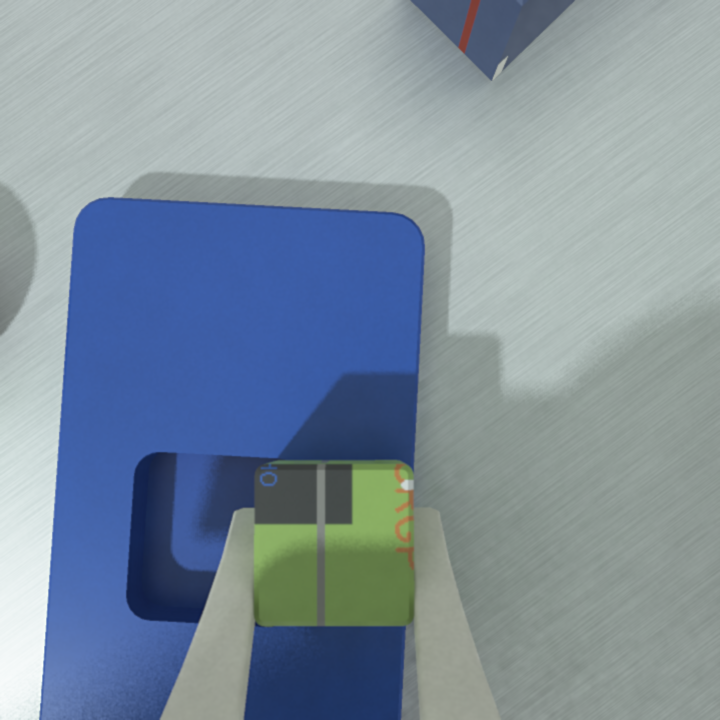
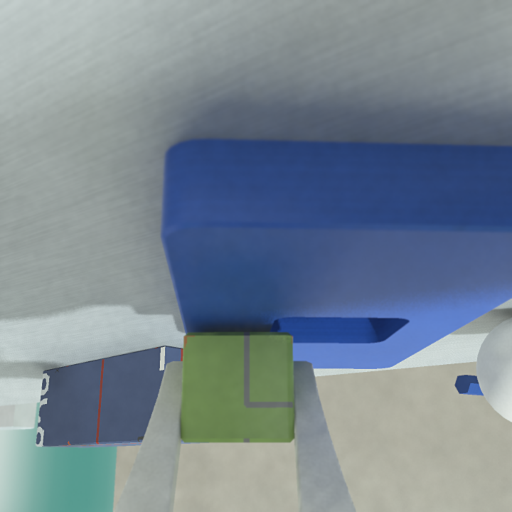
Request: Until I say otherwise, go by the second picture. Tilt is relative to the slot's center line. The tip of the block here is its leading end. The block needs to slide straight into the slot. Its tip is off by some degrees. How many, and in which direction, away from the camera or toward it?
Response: 2.2 degrees, toward the camera.
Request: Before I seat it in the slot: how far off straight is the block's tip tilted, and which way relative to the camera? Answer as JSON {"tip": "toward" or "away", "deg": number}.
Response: {"tip": "toward", "deg": 2.2}
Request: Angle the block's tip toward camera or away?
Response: away
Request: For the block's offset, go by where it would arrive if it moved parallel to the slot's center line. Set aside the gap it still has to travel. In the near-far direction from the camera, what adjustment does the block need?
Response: Move it nearer the camera.
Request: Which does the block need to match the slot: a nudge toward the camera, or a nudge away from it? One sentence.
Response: It needs a nudge toward the camera.
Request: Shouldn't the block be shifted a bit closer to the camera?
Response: Yes
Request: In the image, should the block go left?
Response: No
